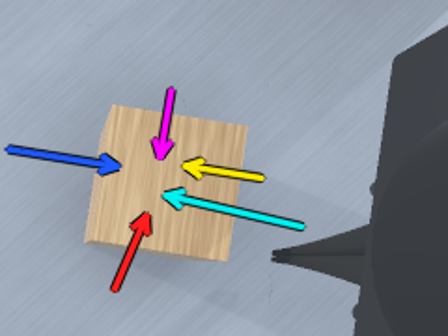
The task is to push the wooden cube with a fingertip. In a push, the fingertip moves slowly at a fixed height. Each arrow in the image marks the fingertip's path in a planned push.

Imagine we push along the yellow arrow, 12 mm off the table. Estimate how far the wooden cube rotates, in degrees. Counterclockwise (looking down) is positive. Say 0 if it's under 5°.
15
